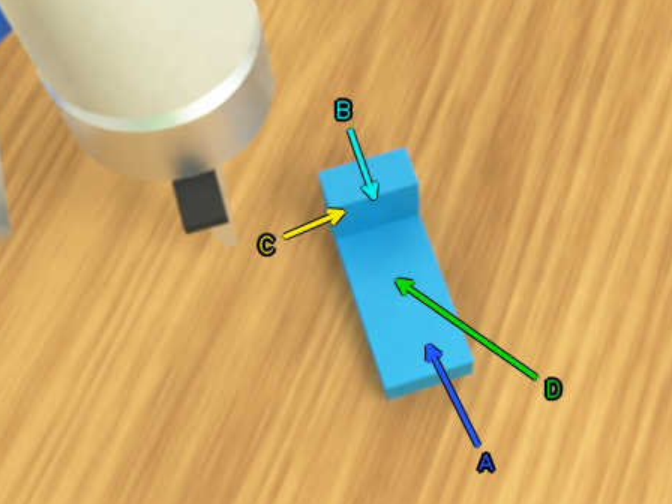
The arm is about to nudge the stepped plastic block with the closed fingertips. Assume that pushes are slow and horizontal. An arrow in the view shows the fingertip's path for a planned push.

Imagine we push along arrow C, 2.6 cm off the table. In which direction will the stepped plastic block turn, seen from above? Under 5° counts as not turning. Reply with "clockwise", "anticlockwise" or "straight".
clockwise
